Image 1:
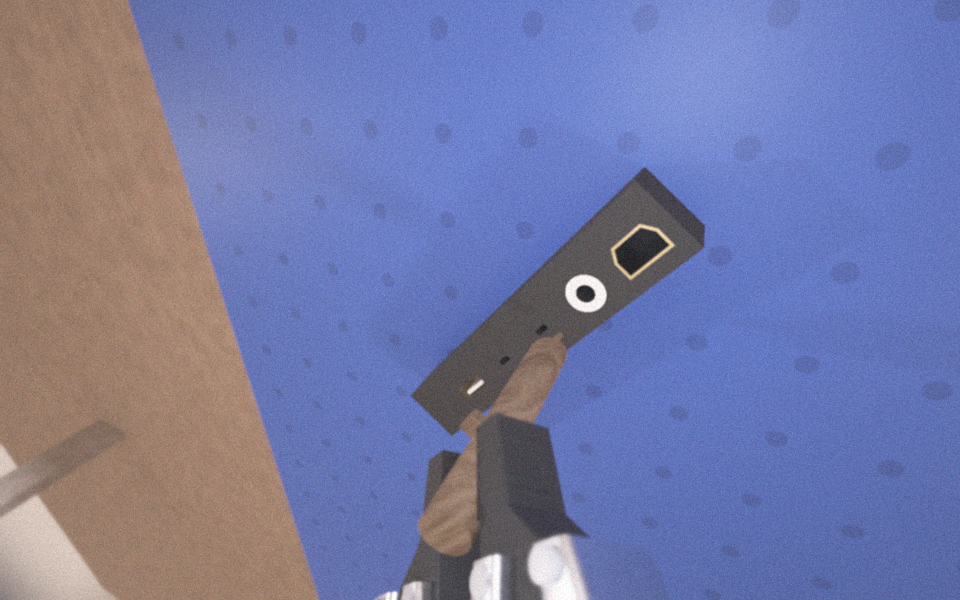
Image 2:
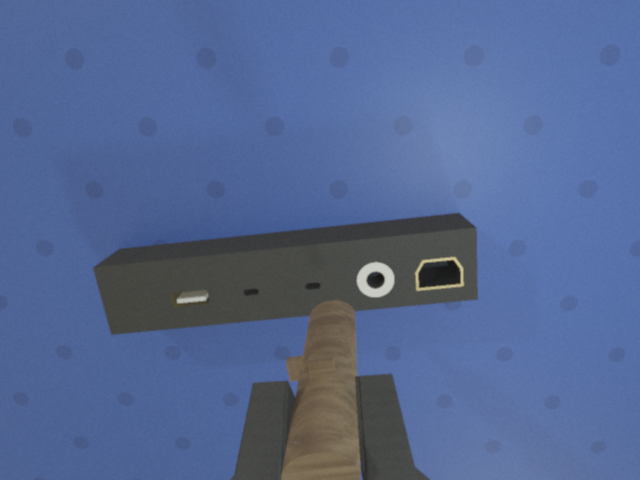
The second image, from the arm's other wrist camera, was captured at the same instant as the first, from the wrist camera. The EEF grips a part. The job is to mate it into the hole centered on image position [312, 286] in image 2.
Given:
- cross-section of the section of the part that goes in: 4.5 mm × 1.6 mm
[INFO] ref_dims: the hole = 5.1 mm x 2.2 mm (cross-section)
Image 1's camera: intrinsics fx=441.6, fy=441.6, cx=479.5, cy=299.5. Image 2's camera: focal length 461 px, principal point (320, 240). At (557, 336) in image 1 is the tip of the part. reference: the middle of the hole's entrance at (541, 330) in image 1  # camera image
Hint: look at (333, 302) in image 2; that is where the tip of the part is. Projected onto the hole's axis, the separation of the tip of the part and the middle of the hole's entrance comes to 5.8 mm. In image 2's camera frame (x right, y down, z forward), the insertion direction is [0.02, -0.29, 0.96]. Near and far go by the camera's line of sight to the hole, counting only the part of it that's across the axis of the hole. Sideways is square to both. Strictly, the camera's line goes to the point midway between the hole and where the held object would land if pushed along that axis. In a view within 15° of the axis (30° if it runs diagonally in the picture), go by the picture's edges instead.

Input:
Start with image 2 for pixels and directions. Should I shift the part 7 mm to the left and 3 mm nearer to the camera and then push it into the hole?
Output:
No. Tilt the part's rear end 2° to the right, pivoting on its leading end. Roll it 4° clockwise, as seen from its rear end. Then make that move, and push it straight in.
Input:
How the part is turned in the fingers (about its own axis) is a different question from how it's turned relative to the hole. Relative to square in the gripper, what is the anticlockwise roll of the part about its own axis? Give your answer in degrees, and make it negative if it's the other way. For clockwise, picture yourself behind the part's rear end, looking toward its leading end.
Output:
4
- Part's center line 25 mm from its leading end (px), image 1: (529, 385)
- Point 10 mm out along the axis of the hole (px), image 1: (531, 345)
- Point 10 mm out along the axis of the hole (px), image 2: (311, 298)
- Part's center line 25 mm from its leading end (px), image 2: (330, 342)
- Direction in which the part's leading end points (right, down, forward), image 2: [0.06, -0.30, 0.95]
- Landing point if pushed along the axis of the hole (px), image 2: (333, 294)
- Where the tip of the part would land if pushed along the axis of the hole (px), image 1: (562, 327)
